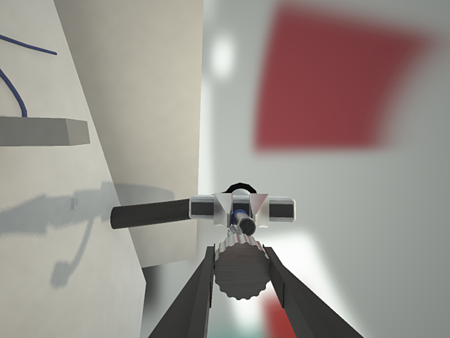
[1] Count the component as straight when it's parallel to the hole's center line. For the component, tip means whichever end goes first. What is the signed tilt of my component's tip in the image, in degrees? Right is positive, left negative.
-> 5°

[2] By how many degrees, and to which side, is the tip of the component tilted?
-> 5° to the right

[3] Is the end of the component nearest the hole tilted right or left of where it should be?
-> right

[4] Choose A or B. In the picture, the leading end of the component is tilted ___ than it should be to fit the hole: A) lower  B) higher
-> B

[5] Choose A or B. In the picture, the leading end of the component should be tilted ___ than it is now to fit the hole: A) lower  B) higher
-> A

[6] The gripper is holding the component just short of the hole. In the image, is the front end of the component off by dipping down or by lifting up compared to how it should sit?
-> up

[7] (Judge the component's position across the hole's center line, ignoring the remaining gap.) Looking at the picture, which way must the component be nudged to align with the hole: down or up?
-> Up

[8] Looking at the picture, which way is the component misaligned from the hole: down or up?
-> Down

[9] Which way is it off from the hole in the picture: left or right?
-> Left

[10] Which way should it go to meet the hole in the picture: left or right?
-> Right
